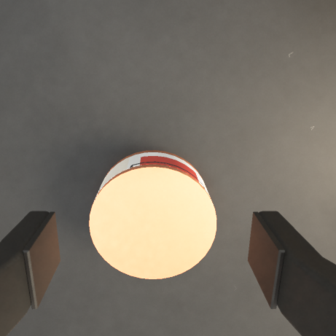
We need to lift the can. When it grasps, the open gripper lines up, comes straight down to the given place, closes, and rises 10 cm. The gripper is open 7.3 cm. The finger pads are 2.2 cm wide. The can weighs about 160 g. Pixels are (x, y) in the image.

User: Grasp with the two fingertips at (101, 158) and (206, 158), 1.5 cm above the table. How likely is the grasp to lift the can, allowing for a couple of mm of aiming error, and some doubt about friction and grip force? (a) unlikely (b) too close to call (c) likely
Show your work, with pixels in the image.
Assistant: Way in: clear.
The fingers overlap it by 2.0 cm from their tips.
They only catch its edge, so the first finger pushes it aside.
Answer: a
